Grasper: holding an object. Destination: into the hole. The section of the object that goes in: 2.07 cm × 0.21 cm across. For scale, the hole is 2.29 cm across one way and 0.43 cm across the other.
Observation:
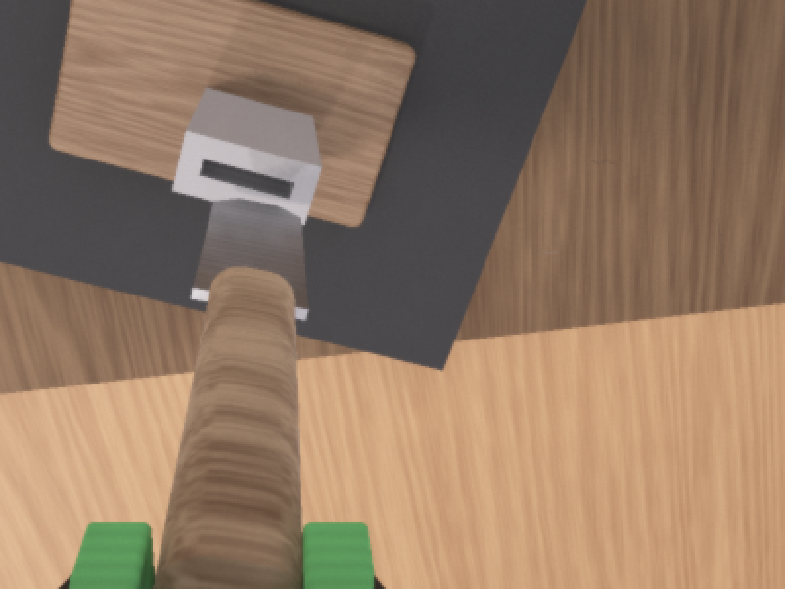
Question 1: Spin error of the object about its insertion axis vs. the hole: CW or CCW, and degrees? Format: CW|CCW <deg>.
CCW 4

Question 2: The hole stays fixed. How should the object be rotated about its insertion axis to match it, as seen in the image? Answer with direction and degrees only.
clockwise 4 degrees

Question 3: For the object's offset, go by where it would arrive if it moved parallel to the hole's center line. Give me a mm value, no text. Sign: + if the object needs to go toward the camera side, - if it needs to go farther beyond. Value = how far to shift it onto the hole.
4

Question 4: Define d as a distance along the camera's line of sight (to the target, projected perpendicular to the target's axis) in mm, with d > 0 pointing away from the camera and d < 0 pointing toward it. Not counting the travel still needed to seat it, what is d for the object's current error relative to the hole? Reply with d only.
4

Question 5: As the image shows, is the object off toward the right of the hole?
Yes

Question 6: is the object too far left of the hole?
no

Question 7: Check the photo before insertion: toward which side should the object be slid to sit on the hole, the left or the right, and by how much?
The left, 3 mm
